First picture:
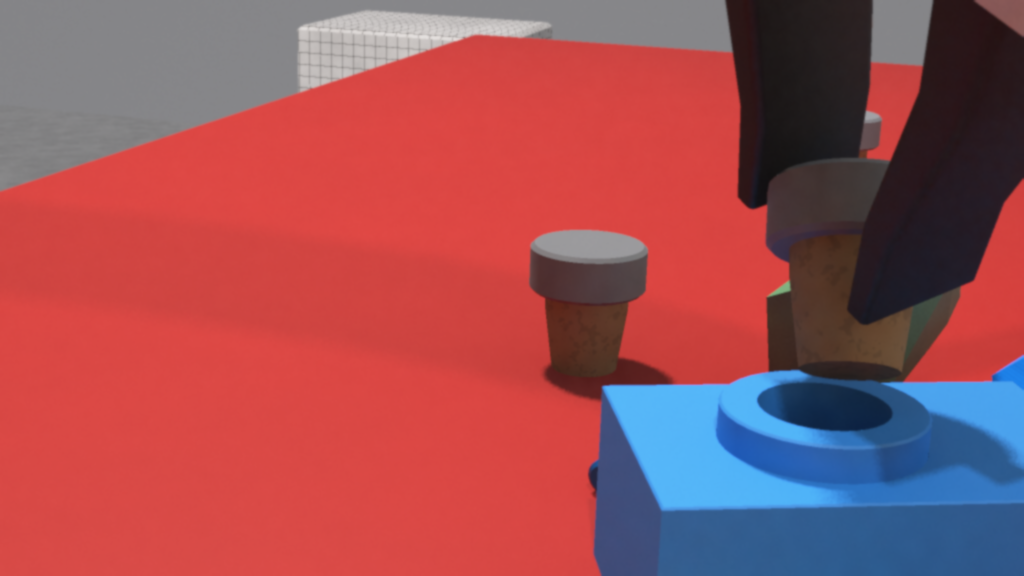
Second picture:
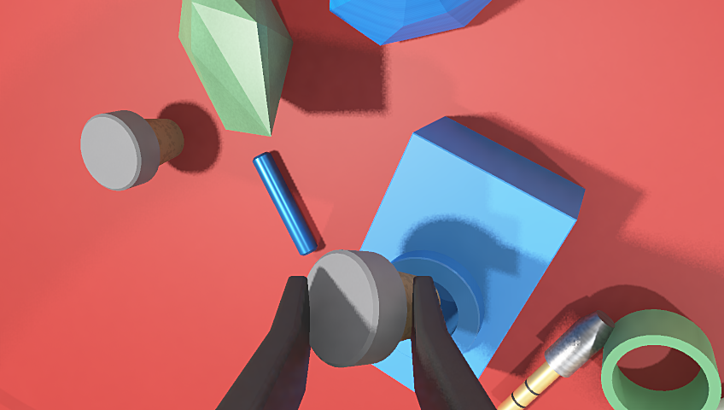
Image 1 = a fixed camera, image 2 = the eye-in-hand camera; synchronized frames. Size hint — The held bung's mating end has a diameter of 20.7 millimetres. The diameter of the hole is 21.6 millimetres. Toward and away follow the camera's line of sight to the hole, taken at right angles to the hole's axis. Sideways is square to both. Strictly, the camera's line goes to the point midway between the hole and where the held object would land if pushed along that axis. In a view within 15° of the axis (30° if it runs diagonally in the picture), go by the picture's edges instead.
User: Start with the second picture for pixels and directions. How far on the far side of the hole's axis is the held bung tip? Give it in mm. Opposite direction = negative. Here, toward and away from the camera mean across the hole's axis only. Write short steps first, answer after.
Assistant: The second picture: leading end at (418, 305), hole at (422, 311)
The first picture: leading end at (849, 371), hole at (824, 405)
Let g be the gap along the axis, d the offset away from the second picture's camera, and s the offset to the right in the second picture
s ≈ -2.1 mm
In the second picture it looks -0.6 mm out along the axis: 0.53 g + 0.85 d + 0.01 s = -0.6
In the first picture it looks 6.0 mm out along the axis: 0.94 g - 0.08 d - 0.34 s = 6.0
Solving: g = 5.3 mm, d = -4.0 mm
=> -4.0
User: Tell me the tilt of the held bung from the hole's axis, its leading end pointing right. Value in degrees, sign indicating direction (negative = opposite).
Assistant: 30
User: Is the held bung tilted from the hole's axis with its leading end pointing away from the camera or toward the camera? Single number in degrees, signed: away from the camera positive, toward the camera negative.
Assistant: 4
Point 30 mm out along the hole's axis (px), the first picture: (842, 226)
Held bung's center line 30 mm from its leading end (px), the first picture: (855, 194)
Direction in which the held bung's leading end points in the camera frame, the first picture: [-0.09, 0.97, -0.23]
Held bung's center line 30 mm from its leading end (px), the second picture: (340, 307)
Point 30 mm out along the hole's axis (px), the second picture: (385, 363)
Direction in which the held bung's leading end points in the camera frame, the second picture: [0.70, 0.11, 0.70]
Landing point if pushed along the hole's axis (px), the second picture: (424, 297)
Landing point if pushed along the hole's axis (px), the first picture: (846, 402)
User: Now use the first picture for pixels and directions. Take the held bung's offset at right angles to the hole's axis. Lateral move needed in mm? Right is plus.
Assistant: -3.4 mm
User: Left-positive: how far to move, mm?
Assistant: 3.4 mm
